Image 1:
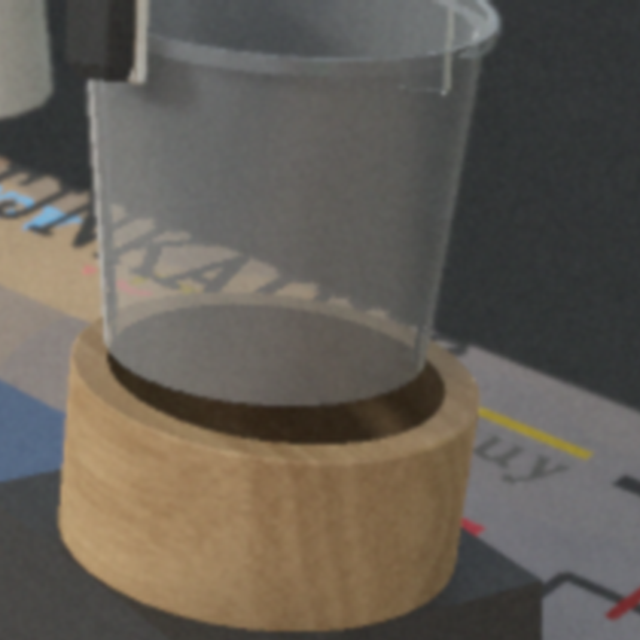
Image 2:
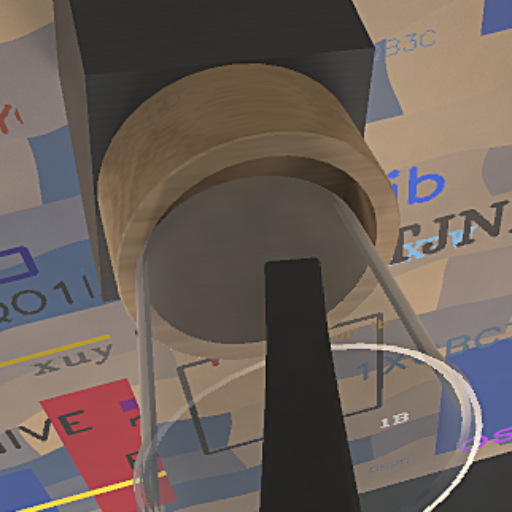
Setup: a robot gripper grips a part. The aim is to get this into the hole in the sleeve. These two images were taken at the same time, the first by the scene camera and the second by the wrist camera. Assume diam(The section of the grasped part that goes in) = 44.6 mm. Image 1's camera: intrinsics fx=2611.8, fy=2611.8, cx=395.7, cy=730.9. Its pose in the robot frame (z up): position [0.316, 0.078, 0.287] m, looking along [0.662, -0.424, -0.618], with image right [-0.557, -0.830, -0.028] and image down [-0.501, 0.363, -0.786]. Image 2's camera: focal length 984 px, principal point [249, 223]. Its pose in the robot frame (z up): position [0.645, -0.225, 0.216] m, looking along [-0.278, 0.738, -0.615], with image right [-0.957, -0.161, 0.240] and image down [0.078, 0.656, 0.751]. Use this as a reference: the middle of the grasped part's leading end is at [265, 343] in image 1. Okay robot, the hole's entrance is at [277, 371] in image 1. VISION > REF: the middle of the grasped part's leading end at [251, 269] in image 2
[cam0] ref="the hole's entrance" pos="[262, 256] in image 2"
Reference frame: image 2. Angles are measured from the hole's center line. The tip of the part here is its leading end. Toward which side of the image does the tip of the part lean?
Right
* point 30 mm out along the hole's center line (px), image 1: [301, 162]
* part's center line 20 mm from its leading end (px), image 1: [274, 203]
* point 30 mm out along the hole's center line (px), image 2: [308, 367]
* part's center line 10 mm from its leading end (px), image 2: [262, 305]
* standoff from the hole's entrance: 3 mm
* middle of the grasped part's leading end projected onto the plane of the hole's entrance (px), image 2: [248, 259]
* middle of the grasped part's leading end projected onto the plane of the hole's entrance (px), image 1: [263, 363]
